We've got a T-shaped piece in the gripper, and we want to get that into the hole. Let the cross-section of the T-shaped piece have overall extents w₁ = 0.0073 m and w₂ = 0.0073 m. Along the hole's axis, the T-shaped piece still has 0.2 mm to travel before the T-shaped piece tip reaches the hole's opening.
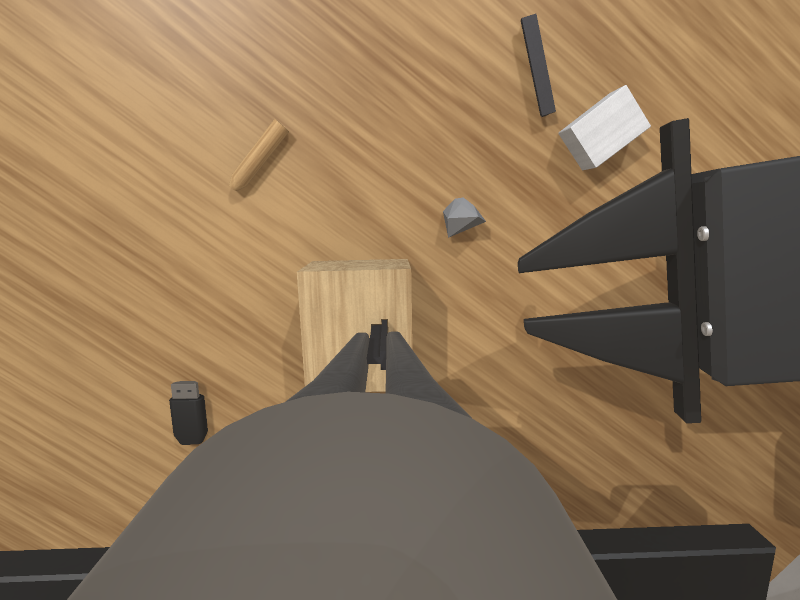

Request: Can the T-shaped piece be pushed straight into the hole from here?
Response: Yes. It's lined up and straight, so slide it straight in.

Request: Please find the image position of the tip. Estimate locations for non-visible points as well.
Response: (379, 327)

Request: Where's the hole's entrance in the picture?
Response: (379, 327)

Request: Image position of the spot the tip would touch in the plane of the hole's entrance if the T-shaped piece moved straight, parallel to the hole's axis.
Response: (379, 327)
